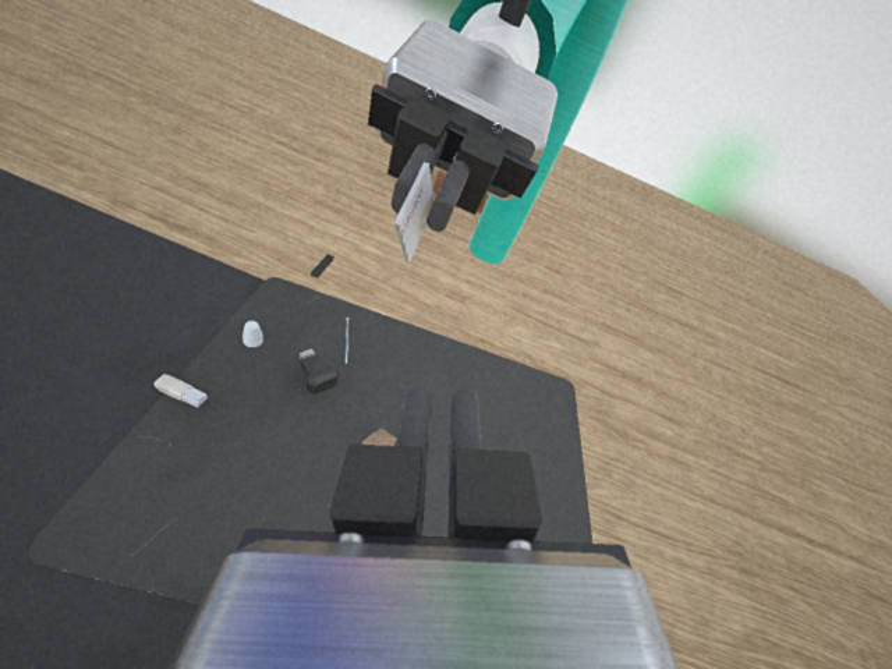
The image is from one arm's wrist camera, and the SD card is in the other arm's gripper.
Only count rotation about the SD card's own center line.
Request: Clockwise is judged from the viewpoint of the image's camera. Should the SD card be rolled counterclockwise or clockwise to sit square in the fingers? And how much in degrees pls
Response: 19 deg clockwise
